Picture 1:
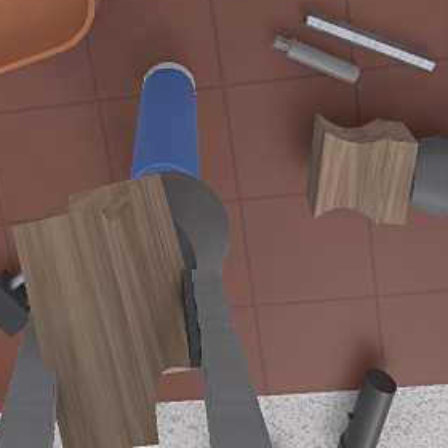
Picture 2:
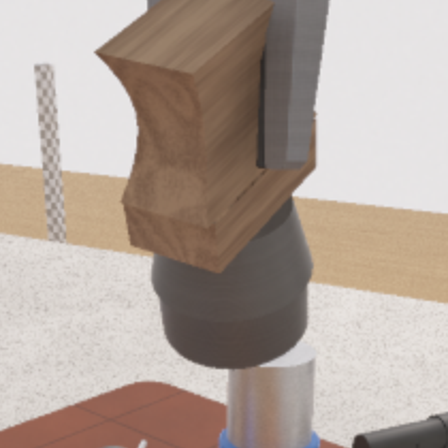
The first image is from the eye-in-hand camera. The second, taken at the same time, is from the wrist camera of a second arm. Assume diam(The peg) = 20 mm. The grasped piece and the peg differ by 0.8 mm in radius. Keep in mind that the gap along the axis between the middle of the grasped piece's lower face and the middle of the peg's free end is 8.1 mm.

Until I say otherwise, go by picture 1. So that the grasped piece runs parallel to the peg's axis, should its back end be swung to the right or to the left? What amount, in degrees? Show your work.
Leading end at (173, 228)
50 mm back along its center line: (112, 295)
If it were straight, that would be at (172, 374)
The difference has a component of 61.4 px to the left
At about 4.85 px/mm, that's 61.4 / 4.85 = 12.7 mm
Its back end leans asin(12.7 / 50) = 15° that way, so its leading end points to the right
=> 15° right
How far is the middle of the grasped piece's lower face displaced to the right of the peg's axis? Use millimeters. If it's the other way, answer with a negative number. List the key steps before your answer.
Leading end at (173, 228), peg at (163, 236)
Gap along the axis ≈ 8.1 mm
Pushed straight on, it lands at (174, 212)
Its miss has a component of 10.4 px to the right
Scale that way ≈ 3.43 px/mm
Offset = 10.4 / 3.43 = 3.0 mm
=> 3.0
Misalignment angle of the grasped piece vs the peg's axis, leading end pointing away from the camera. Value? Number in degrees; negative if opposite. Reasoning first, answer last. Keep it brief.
Leading end at (173, 228)
50 mm back along its center line: (112, 295)
If it were straight, that would be at (172, 374)
The difference has a component of 59.9 px nearer to the camera
At about 4.13 px/mm, that's 59.9 / 4.13 = 14.5 mm
Its back end leans asin(14.5 / 50) = 17° that way, so its leading end points further from the camera
=> 17
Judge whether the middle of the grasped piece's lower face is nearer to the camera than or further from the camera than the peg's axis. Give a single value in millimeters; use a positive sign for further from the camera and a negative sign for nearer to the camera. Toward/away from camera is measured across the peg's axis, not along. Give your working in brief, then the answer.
Picture 1: leading end at (173, 228), peg at (163, 236)
Picture 2: leading end at (235, 320), peg at (272, 351)
Let g be the gap along the axis, d the offset away from picture 1's camera, and s the offset to the right in picture 1
s ≈ 3.0 mm
In picture 1 it looks -2.3 mm out along the axis: 0.57 g + 0.82 d - 0.01 s = -2.3
In picture 2 it looks 6.6 mm out along the axis: 0.94 g + 0.22 d + 0.25 s = 6.6
Solving: g = 8.2 mm, d = -8.5 mm
=> -8.5
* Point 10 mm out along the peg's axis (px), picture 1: (162, 258)
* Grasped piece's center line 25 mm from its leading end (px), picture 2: (227, 223)
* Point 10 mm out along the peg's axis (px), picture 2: (273, 308)
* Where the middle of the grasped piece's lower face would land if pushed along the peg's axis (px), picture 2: (235, 355)
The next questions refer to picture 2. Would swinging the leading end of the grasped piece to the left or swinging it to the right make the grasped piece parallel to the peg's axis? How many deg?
4° left
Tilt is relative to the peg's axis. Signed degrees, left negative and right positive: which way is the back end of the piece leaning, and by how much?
-4°
